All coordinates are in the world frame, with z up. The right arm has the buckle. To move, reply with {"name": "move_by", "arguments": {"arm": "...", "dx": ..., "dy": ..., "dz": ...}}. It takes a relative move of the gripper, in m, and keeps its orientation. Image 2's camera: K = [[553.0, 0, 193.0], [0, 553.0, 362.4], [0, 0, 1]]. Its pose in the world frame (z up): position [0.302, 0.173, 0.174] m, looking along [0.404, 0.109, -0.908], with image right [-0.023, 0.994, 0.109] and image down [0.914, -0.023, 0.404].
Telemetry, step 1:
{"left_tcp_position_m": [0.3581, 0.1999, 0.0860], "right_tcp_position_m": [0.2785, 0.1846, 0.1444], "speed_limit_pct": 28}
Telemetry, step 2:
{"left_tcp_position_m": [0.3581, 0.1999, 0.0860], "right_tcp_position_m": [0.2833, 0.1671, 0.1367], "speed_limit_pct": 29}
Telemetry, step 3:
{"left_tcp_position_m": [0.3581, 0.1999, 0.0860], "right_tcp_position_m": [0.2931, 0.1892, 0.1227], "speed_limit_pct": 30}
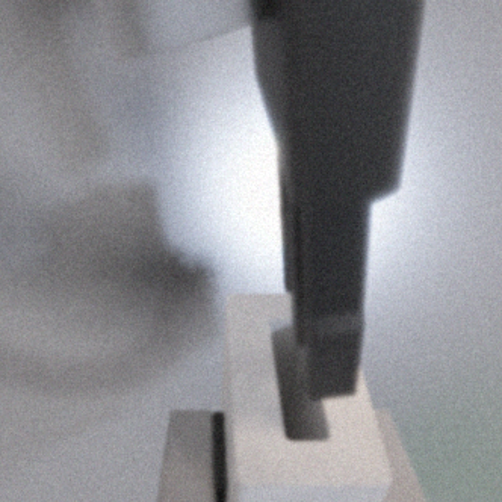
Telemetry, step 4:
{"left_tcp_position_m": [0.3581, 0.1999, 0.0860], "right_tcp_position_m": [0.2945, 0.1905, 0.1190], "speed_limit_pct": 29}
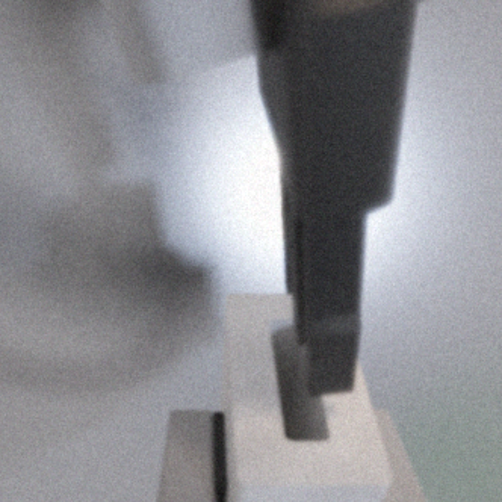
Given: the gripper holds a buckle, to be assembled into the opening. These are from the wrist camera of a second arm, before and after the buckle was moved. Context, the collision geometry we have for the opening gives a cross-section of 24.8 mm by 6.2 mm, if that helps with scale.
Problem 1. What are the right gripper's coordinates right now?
[0.2945, 0.1905, 0.1190]

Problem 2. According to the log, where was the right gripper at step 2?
[0.2833, 0.1671, 0.1367]
